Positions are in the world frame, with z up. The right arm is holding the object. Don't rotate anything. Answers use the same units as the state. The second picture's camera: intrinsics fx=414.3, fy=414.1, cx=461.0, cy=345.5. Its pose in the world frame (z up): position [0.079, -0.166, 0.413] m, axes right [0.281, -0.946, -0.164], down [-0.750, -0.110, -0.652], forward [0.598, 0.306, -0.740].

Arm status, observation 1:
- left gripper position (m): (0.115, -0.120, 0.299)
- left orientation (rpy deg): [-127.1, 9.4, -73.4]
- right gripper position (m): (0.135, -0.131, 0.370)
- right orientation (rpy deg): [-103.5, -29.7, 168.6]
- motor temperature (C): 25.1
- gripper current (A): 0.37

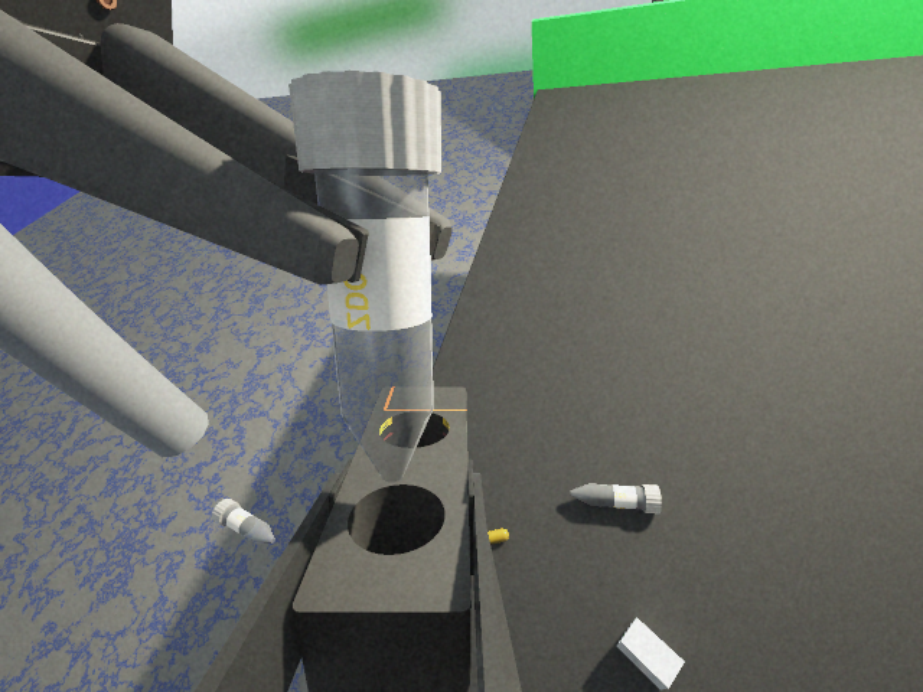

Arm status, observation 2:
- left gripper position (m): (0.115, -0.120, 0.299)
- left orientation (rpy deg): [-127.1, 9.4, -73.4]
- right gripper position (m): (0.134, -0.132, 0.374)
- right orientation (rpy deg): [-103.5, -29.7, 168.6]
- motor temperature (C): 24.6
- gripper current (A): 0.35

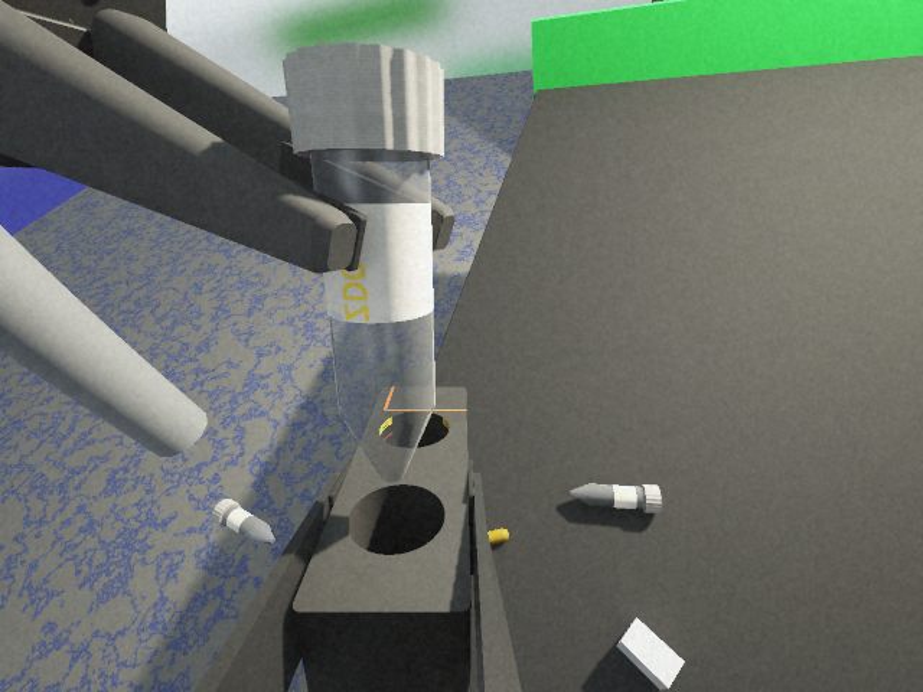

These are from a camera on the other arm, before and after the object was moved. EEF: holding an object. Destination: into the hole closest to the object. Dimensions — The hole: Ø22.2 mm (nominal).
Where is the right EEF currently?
(0.134, -0.132, 0.374)
